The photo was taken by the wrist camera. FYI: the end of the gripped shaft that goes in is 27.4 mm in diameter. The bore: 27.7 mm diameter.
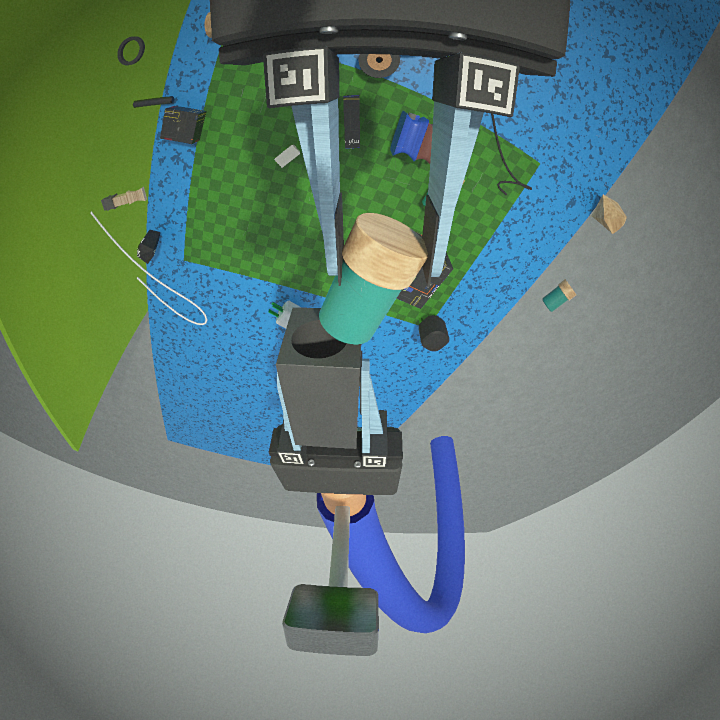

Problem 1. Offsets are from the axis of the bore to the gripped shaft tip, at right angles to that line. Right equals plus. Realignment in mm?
-13 mm

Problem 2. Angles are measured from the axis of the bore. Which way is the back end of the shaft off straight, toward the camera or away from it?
Toward the camera, by 4°.

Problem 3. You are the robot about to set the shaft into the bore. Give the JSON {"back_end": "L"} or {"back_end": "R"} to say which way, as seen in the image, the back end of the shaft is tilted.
{"back_end": "R"}
